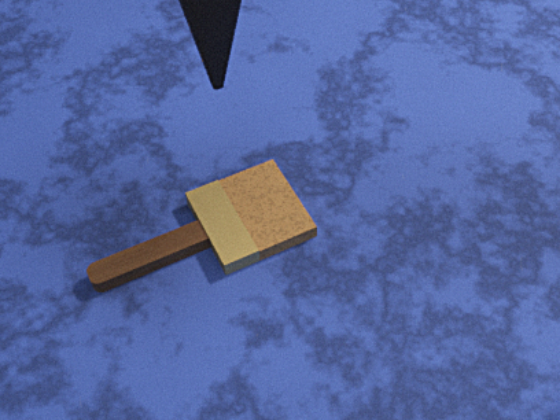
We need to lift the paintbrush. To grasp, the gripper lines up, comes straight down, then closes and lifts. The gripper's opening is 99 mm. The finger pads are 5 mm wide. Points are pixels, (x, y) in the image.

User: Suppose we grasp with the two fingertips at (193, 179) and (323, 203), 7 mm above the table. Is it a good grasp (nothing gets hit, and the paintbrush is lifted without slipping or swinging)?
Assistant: No.
